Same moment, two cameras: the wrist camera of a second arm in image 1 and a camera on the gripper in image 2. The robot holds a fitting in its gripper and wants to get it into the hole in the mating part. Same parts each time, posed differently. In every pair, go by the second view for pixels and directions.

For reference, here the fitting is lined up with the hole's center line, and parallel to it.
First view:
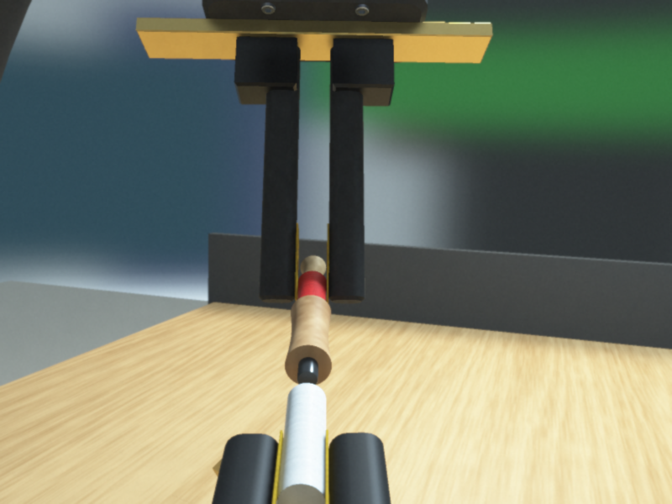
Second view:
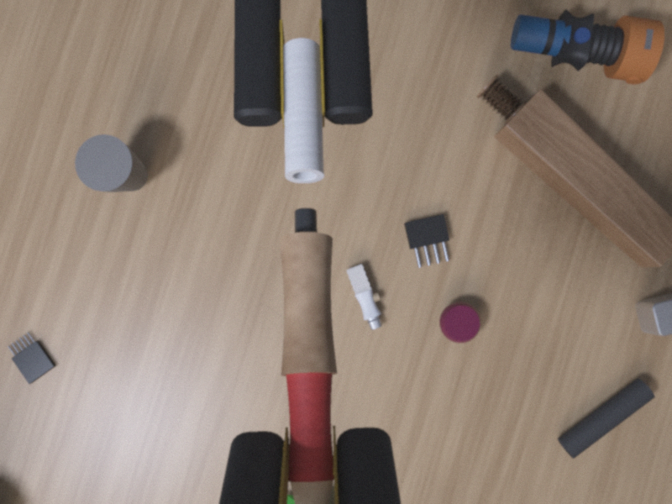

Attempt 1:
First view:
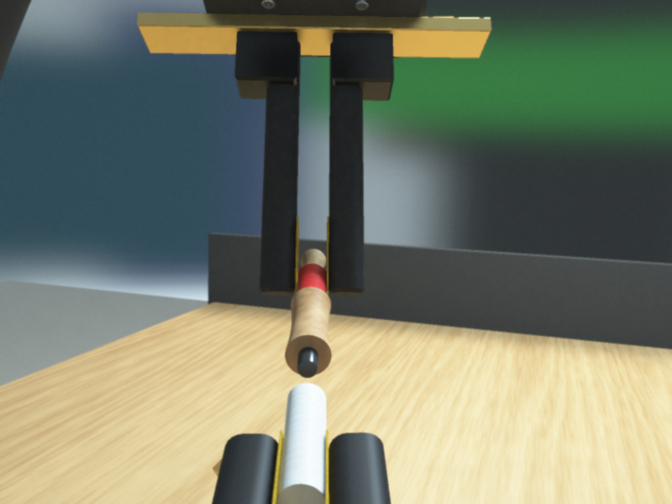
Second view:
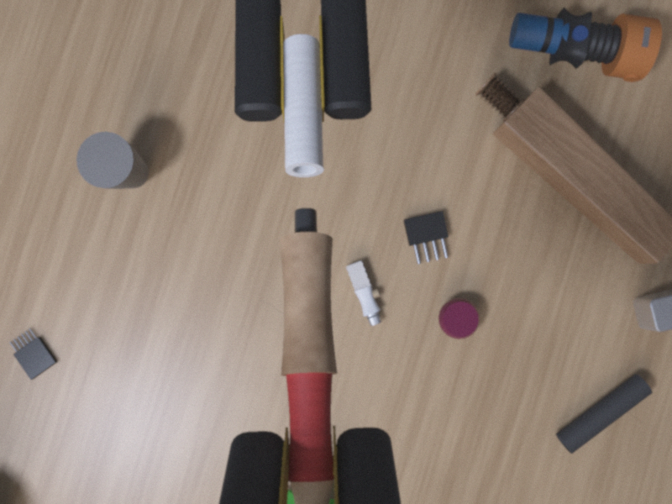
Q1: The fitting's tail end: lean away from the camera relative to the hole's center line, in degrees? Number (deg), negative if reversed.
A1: 0

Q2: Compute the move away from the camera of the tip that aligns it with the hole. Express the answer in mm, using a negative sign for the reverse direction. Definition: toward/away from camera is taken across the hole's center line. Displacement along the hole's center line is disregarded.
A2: 1.8
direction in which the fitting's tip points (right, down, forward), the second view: [-0.03, -0.96, 0.26]
